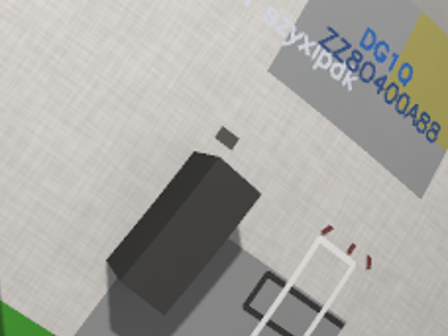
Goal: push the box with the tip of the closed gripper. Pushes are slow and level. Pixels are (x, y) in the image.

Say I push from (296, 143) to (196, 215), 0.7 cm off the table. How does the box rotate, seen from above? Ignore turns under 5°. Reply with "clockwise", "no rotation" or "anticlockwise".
no rotation
